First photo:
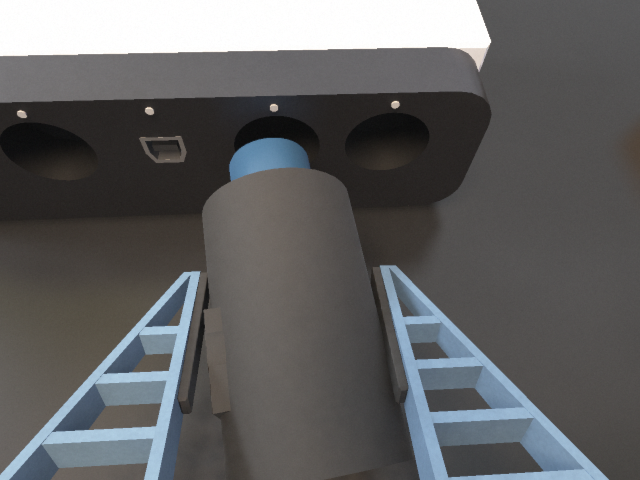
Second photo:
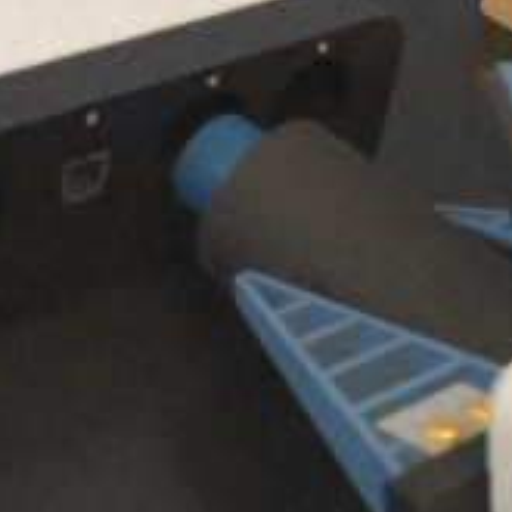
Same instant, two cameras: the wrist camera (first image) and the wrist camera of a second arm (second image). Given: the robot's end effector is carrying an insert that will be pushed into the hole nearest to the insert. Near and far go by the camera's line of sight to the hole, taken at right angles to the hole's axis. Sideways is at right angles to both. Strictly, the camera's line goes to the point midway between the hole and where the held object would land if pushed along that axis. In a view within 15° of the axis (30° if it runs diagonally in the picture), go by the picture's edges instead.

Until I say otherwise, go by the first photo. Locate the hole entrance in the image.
[277, 146]
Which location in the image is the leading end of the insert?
[268, 161]
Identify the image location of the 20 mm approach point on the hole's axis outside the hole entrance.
[278, 209]
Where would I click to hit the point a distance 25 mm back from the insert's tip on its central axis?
[283, 246]
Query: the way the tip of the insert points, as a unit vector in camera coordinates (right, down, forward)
[-0.18, -0.89, 0.42]
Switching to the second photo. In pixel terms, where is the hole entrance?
[203, 138]
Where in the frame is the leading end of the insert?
[208, 155]
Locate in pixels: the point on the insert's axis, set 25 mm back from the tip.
[300, 228]
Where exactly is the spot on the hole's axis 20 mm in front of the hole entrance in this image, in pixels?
[266, 192]
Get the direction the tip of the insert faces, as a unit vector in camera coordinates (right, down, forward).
[-0.62, -0.49, 0.61]
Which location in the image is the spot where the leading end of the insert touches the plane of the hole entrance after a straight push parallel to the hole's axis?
[194, 143]
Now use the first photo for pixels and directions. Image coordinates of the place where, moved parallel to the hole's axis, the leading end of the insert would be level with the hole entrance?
[268, 148]
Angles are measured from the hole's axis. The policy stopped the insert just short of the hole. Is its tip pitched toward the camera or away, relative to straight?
Its tip is pitched toward the camera.
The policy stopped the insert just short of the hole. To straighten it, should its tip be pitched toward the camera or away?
Its tip should be pitched away from the camera.
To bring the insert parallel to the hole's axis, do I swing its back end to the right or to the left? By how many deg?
left, 8°
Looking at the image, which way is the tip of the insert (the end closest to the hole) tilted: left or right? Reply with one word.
left
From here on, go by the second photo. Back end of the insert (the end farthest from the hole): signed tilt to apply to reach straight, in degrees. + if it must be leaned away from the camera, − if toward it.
-8°
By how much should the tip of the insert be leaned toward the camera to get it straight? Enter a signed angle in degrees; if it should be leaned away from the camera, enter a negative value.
-8°
